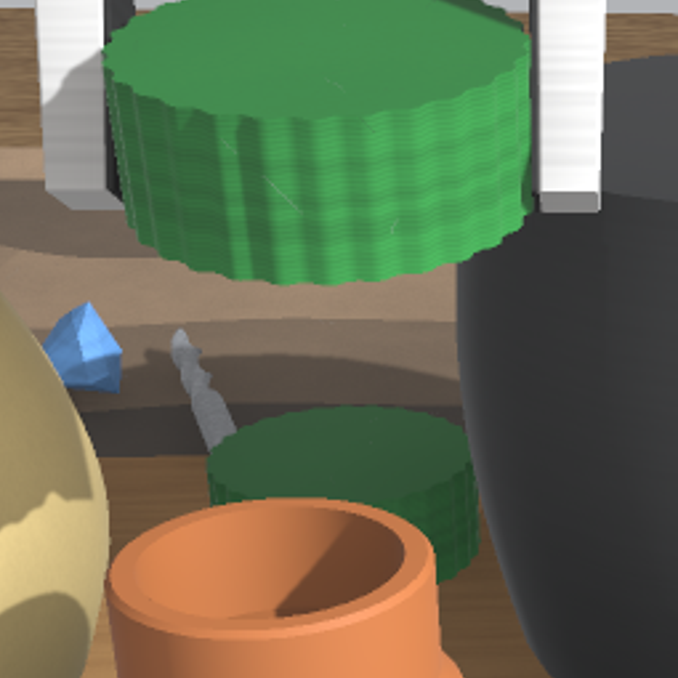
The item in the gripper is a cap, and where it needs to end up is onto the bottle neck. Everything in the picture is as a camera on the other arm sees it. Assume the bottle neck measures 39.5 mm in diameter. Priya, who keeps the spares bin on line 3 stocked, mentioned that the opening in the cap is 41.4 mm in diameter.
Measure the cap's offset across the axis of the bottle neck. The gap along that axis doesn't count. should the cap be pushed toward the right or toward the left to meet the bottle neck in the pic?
toward the left

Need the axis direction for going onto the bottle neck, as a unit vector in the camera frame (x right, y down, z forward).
[-0.01, 0.88, 0.47]

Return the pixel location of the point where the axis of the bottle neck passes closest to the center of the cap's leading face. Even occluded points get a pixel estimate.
(232, 199)

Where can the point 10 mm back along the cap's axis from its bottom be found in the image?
(325, 112)

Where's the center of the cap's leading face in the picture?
(333, 199)

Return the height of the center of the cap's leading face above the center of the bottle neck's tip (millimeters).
44.3

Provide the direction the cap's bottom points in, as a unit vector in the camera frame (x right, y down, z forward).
[-0.02, 0.82, 0.58]

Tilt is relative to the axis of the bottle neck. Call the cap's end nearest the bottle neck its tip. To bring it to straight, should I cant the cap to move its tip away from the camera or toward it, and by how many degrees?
Tip toward the camera, 7°

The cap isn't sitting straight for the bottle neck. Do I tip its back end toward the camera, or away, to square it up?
Away

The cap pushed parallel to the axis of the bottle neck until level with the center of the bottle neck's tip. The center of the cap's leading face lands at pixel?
(363, 558)

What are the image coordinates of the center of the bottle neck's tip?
(271, 559)

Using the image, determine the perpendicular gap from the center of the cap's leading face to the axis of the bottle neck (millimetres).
11.1
